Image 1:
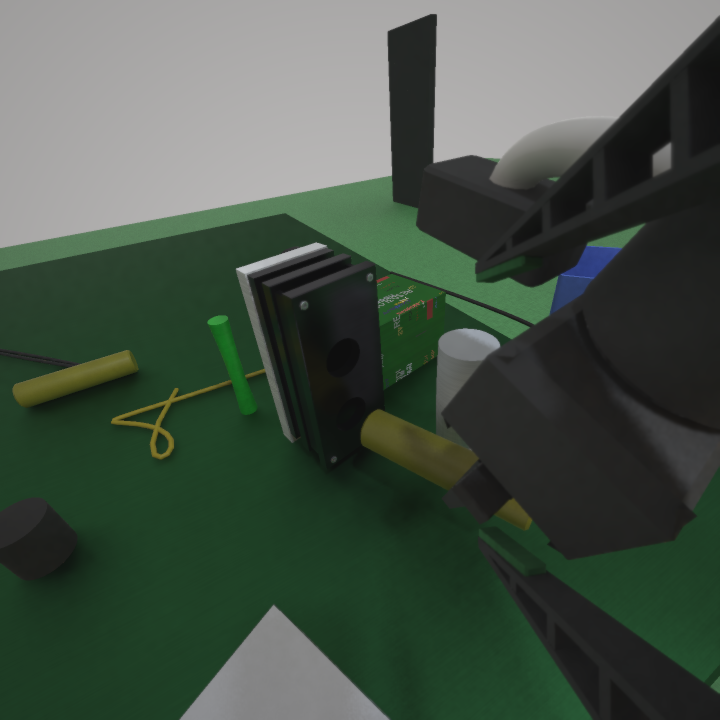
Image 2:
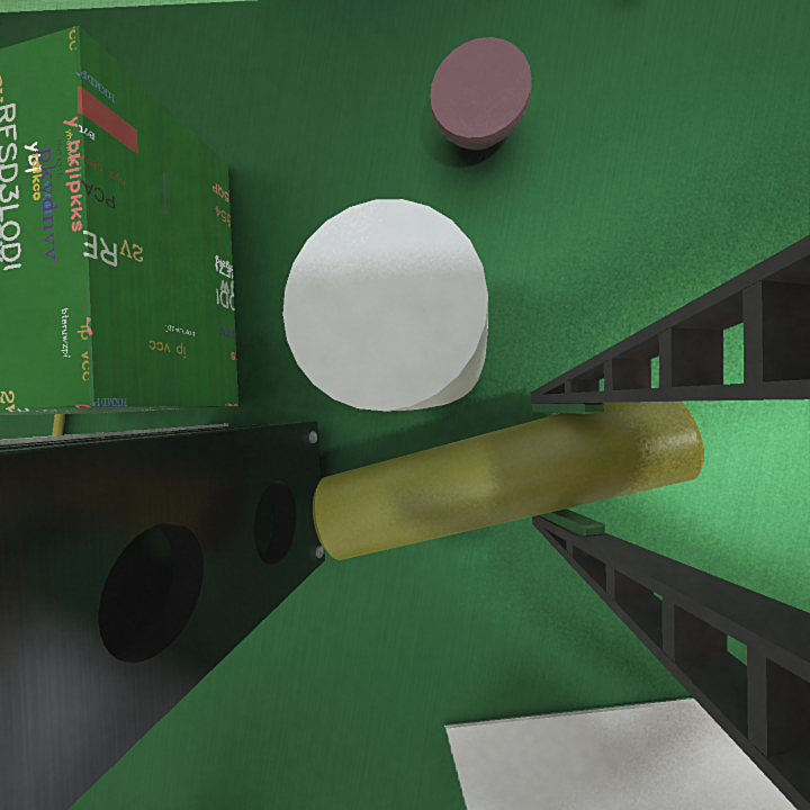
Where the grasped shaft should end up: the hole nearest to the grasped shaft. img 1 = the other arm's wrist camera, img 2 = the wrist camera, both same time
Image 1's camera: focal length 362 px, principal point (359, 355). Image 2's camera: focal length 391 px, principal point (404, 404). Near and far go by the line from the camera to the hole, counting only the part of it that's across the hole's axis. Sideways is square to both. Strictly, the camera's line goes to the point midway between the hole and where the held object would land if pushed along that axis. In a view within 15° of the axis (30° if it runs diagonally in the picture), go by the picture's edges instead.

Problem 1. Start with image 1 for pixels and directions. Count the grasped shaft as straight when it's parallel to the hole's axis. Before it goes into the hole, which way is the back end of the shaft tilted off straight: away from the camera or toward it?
The back end is tilted 7° away from the camera.

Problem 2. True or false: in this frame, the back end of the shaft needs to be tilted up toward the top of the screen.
False

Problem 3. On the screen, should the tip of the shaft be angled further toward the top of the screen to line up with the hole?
Yes

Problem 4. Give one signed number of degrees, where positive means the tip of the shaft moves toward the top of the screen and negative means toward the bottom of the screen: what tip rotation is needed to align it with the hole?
10

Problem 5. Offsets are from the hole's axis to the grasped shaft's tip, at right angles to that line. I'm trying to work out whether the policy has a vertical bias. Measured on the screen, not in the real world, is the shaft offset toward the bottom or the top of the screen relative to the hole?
Top
